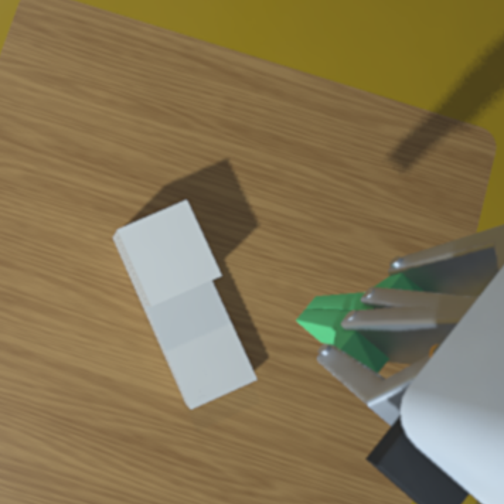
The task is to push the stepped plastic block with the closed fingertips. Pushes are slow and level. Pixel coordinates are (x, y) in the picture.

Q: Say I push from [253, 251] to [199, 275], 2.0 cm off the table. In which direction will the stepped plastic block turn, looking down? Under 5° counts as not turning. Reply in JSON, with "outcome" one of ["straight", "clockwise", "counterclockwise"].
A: {"outcome": "straight"}
